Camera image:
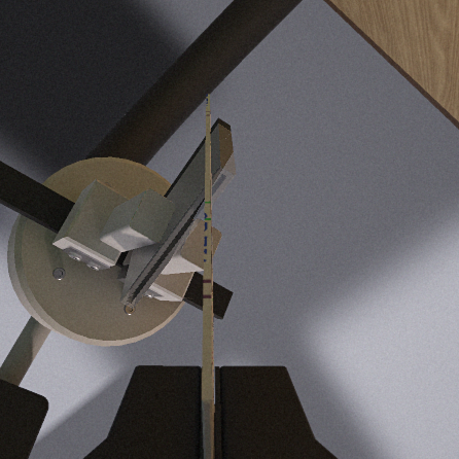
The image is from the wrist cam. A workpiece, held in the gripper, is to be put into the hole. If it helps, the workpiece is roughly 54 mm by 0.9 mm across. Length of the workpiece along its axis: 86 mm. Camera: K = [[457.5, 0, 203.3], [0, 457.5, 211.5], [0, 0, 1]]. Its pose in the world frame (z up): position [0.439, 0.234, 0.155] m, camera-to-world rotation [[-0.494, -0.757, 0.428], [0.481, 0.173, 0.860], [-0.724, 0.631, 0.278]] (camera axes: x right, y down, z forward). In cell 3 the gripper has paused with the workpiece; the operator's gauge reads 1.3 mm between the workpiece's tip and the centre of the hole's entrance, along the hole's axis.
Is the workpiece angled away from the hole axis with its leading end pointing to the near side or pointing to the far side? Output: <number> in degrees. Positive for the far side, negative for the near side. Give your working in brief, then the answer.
Leading end at (209, 189)
50 mm back along its center line: (210, 321)
If it were straight, that would be at (209, 313)
The difference has a component of 8.8 px to the far side
At about 4.14 px/mm, that's 8.8 / 4.14 = 2.1 mm
Its back end leans asin(2.1 / 50) = 2° that way, so its leading end points to the near side
So: -2
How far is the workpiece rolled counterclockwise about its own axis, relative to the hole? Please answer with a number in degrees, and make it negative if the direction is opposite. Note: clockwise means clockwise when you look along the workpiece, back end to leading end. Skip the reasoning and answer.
35
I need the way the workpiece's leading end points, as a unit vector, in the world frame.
[0.76, 0.64, -0.10]
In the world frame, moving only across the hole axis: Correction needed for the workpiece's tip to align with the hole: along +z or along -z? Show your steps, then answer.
Move right ≈ -9.5 mm, along [-0.54, 0.52, -0.67]
Move to the far side ≈ 19.7 mm, along [-0.41, 0.54, 0.74]
z: -9.5 × -0.67 + 19.7 × 0.74 = 20.9 mm
So: +z
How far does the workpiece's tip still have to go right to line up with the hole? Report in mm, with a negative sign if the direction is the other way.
-9.5
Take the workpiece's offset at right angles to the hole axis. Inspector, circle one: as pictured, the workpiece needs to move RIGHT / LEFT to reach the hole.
Left
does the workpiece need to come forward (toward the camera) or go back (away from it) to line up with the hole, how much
back, 19.7 mm
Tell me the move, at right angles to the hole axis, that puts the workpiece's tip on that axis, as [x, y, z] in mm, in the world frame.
[-3.0, 5.7, 20.9]
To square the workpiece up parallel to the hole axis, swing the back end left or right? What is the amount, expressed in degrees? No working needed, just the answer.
0 degrees
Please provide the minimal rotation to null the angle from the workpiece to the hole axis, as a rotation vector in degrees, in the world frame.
[1, -1, 2]
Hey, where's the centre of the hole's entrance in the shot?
(172, 244)
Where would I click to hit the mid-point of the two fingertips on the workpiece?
(210, 402)
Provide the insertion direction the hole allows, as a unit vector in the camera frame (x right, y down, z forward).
[0.01, -0.49, 0.87]
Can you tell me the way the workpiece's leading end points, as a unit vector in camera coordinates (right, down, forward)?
[0.01, -0.53, 0.85]
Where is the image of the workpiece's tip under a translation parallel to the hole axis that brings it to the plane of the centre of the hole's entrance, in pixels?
(209, 187)
